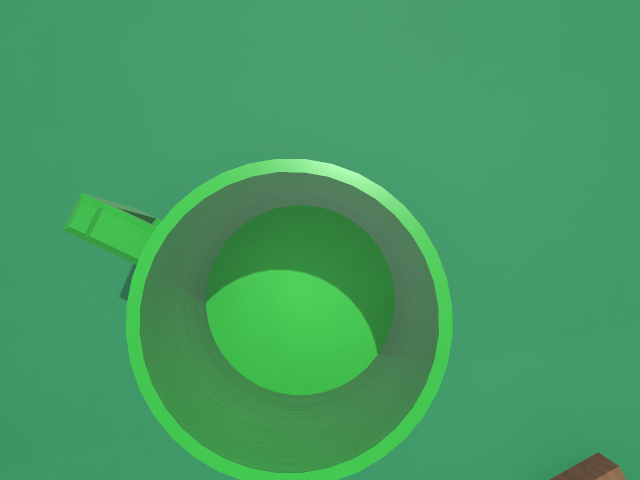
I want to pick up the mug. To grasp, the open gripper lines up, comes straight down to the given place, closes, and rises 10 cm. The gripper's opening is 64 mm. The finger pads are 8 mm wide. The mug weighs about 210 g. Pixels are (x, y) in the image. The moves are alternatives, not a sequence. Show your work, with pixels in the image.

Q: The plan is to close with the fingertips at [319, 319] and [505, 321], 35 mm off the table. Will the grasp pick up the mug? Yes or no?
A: Way in: clear.
The fingers overlap it by 45 mm from their tips.
Width at the pads: 4 mm
Once gripped, the pads press on it head-on.
Weight: about 210 g
Center of mass: [282, 298], 45 mm horizontally from the middle of where it's gripped
The pads can hold that.
Answer: Yes

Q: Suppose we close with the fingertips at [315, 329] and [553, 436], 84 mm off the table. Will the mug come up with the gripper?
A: Way in: clear.
Between the pads: nothing. They close 4 mm short of it.
Answer: No
